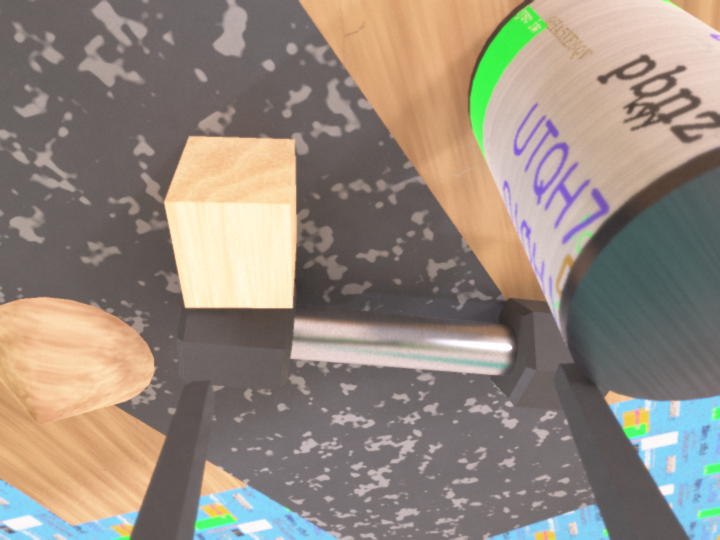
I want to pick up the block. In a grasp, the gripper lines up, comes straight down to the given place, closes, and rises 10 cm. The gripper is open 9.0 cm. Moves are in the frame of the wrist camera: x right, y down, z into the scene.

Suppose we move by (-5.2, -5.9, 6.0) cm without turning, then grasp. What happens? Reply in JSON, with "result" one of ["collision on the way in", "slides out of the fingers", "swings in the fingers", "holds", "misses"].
{"result": "holds"}

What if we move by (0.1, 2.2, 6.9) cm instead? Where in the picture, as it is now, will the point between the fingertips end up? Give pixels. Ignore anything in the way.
(381, 400)

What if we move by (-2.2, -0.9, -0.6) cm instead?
(298, 350)

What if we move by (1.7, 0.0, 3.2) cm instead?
(435, 360)

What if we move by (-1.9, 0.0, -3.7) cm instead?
(297, 416)

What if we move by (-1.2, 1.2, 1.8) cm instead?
(342, 410)

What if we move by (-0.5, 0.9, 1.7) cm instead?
(367, 399)

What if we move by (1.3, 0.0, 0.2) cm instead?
(435, 378)

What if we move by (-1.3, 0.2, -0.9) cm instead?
(333, 394)
